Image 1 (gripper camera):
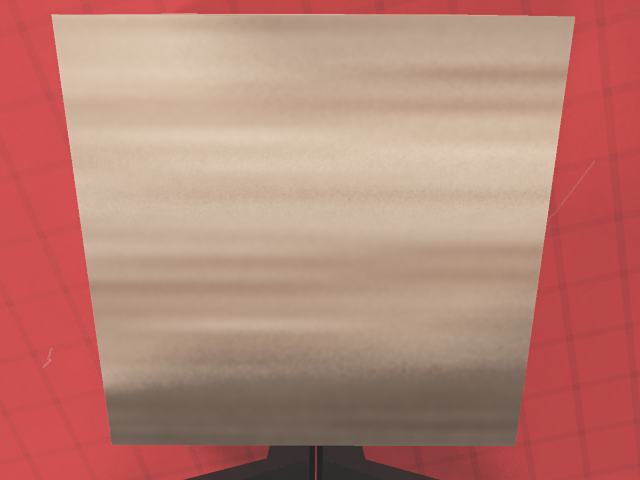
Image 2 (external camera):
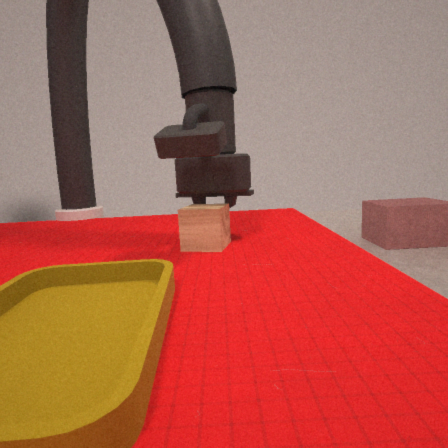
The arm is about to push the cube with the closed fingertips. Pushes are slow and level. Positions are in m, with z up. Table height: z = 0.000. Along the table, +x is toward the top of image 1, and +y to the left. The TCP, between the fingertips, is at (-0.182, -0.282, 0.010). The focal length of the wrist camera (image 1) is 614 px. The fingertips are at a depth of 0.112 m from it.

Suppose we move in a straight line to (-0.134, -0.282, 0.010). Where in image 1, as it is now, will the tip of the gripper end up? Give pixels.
(316, 156)

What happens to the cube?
It slides along with almost no turn.
